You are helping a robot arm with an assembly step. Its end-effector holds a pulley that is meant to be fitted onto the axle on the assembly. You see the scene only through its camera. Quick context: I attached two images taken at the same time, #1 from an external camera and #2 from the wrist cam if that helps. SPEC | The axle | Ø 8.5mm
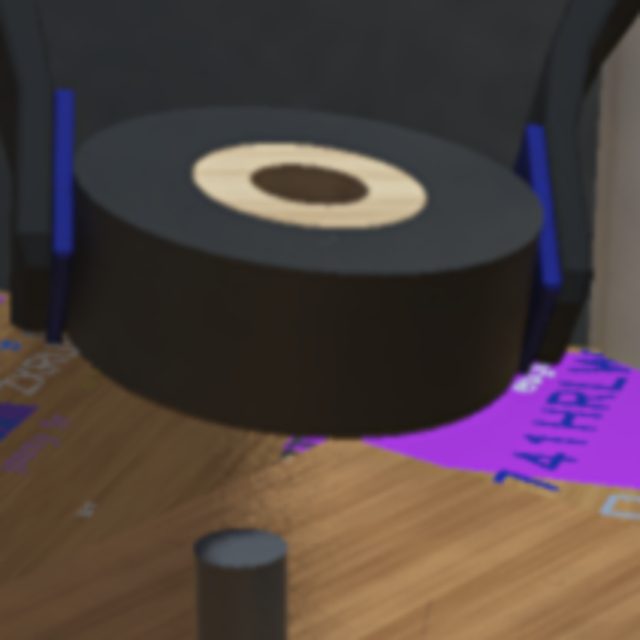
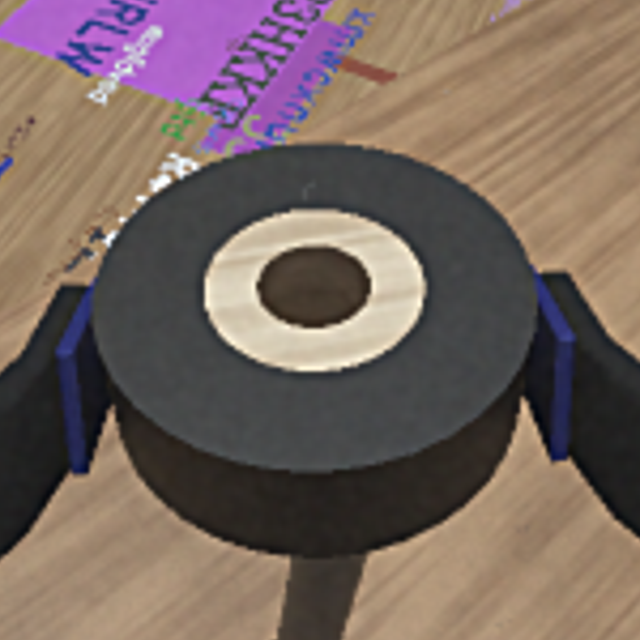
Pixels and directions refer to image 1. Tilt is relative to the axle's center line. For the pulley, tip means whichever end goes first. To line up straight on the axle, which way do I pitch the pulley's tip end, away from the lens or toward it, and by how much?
Toward the lens, 3.2°
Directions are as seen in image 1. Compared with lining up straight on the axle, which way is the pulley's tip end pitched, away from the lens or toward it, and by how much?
Away from the lens, 3.2°
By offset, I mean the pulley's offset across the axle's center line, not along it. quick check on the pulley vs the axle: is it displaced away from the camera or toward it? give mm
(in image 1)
toward the camera, 2.6 mm
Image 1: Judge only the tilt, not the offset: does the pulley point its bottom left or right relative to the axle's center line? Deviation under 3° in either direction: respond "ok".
Left
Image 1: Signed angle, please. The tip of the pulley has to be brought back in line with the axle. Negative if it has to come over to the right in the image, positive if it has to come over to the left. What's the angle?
-6.9°
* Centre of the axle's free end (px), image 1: [240, 547]
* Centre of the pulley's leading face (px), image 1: [290, 346]
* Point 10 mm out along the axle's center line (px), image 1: [238, 441]
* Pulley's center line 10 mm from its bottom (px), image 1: [303, 231]
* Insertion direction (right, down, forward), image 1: [0.02, 0.86, 0.51]
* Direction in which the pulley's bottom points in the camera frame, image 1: [-0.10, 0.82, 0.56]
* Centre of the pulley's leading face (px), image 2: [316, 386]
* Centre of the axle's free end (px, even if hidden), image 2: [339, 513]
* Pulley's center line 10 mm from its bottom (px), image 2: [314, 316]
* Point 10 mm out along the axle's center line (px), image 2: [351, 466]
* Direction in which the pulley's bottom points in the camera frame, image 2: [0.00, 0.73, 0.68]
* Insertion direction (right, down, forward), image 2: [-0.12, 0.68, 0.72]
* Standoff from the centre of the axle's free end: 19.4 mm
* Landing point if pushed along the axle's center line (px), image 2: [299, 488]
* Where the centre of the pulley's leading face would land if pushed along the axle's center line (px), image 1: [291, 558]
